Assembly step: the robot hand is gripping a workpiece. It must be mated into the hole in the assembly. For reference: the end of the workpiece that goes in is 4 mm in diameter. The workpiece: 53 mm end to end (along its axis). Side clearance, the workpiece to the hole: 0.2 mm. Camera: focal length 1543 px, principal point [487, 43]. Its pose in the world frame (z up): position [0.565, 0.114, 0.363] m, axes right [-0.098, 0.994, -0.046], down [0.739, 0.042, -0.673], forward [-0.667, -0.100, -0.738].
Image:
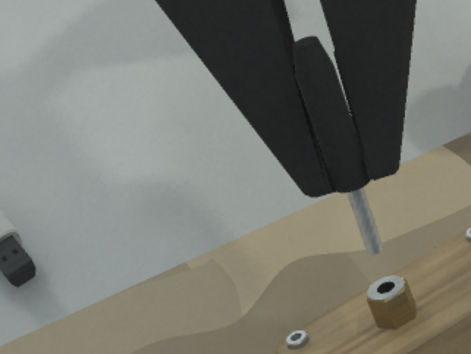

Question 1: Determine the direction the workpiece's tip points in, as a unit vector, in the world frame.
[0.40, 0.26, -0.88]
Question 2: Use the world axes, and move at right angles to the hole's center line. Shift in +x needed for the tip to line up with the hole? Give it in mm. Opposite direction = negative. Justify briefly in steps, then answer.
Move right ≈ -0.9 mm, along [-0.44, 0.89, 0.11]
Move away from the camera ≈ 2.5 mm, along [-0.84, -0.36, -0.41]
x: -0.9 × -0.44 + 2.5 × -0.84 = -1.7 mm
=> -1.7
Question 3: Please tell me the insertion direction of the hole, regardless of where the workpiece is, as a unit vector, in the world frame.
[0.32, 0.27, -0.90]
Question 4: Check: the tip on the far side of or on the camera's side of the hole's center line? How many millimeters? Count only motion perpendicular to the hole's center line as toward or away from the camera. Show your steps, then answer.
Tip at [375, 251], hole at [385, 287]
Gap along the axis ≈ 11.5 mm
Pushed straight in, it lands at [391, 291]
Its miss has a component of 5.8 px towards the camera
Scale that way ≈ 2.34 px/mm
Offset = 5.8 / 2.34 = 2.5 mm
=> Camera's side, 2.5 mm
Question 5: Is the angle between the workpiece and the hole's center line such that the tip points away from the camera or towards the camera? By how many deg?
Towards, 4 deg
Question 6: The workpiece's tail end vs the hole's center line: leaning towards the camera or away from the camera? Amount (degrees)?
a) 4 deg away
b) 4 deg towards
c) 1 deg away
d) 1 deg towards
a
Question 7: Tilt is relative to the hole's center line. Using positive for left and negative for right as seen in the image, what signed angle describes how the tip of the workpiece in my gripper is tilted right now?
2°
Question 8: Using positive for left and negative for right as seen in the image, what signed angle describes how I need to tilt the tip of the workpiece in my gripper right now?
-2°
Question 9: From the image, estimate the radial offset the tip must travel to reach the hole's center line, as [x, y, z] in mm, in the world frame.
[-1.7, -1.6, -1.1]
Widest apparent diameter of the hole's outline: 19 px
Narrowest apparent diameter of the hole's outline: 10 px
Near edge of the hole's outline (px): [387, 292]
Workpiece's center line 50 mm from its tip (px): [309, 54]
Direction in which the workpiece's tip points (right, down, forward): [0.26, 0.90, 0.36]
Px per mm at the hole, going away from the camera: 2.3
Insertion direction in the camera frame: [0.28, 0.86, 0.42]
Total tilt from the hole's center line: 4 deg
